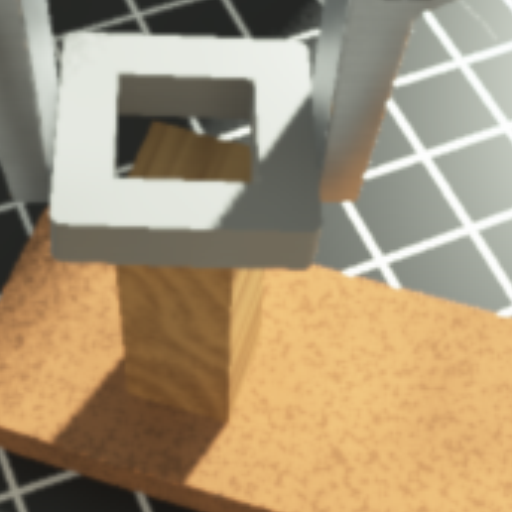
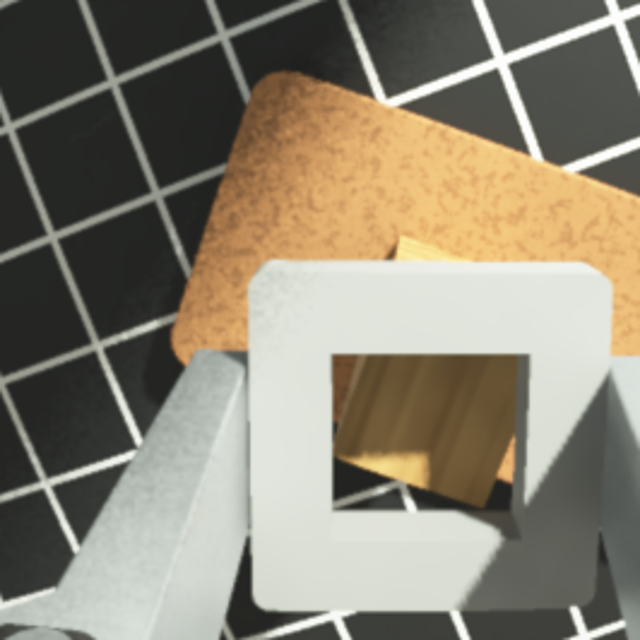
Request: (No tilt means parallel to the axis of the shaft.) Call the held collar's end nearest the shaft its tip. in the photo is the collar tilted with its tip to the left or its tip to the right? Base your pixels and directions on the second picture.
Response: left
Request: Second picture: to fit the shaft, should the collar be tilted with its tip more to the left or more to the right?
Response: right
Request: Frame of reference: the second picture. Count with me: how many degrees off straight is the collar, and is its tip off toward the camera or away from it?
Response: 2 degrees, away from the camera.
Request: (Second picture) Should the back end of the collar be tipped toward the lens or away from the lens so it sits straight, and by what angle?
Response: Away from the lens, 2°
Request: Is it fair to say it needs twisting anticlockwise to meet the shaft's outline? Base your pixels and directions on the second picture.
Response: No
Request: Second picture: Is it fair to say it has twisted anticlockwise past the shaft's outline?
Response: Yes
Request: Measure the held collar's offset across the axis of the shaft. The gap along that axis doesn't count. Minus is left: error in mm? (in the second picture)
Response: -1.2 mm
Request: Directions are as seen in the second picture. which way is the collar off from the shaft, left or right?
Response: left
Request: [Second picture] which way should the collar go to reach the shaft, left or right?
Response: right
